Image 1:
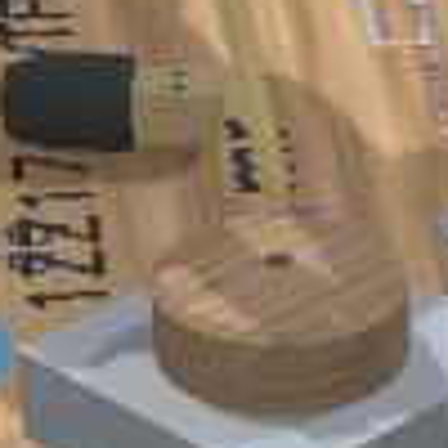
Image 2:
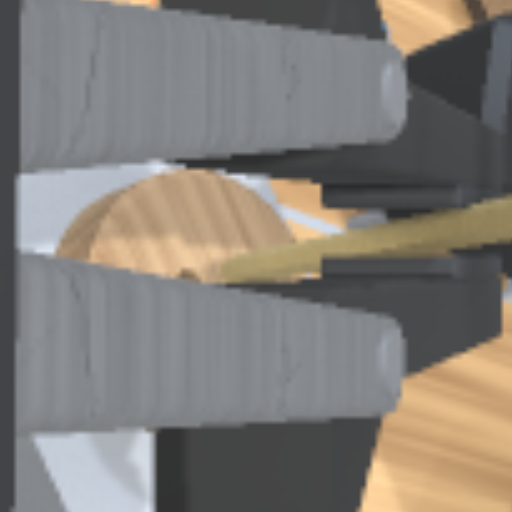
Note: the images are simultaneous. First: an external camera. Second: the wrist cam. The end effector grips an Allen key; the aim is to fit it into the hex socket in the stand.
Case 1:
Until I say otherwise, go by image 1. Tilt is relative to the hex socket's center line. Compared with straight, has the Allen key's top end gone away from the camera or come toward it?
Away
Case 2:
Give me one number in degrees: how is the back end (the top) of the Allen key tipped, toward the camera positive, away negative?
-11°
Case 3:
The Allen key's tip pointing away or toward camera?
toward
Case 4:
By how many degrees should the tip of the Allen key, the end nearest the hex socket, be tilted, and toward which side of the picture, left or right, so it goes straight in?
11° to the left
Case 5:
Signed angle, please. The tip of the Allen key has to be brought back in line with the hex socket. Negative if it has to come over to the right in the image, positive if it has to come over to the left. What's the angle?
11°
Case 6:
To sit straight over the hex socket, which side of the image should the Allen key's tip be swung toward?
Left
